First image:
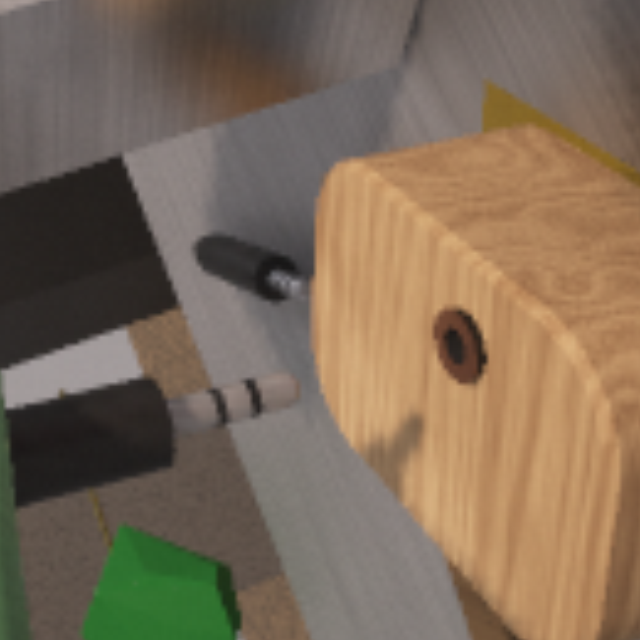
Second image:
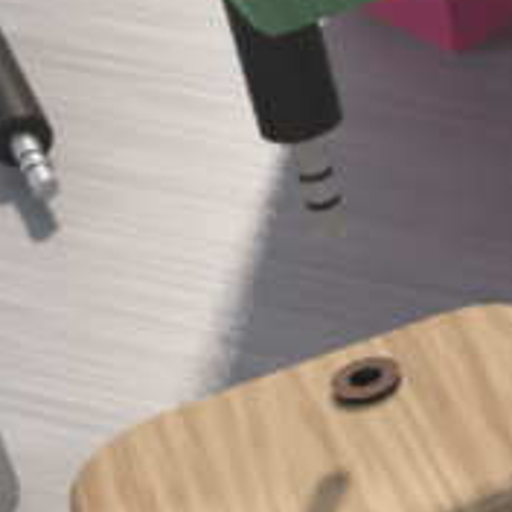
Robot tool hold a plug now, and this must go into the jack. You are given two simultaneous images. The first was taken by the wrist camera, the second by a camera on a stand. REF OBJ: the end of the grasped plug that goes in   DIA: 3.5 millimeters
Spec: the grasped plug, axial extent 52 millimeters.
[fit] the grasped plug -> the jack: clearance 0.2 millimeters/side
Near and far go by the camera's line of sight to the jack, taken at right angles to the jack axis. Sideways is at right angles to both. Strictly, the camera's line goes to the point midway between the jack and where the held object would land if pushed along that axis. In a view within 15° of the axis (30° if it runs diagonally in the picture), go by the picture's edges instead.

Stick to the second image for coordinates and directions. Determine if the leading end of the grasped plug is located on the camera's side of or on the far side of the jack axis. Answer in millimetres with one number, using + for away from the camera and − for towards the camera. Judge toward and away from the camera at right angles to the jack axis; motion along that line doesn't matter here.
1
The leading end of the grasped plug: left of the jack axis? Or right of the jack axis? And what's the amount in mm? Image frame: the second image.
1 mm right
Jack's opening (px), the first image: (455, 346)
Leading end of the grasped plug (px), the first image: (293, 387)
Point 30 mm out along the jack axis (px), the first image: (178, 416)
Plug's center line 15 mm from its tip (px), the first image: (147, 424)
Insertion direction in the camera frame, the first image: [0.94, -0.16, 0.30]
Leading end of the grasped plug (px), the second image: (332, 235)
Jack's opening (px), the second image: (365, 377)
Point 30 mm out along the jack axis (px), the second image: (302, 145)
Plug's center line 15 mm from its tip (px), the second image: (299, 114)
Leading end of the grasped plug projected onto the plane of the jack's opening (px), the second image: (369, 373)
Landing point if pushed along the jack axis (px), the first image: (458, 345)
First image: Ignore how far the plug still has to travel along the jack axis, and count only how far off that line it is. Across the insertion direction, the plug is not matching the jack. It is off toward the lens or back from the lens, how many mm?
Toward the lens, 1 mm.
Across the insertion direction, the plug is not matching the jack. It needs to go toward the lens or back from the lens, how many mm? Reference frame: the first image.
Back from the lens, 1 mm.
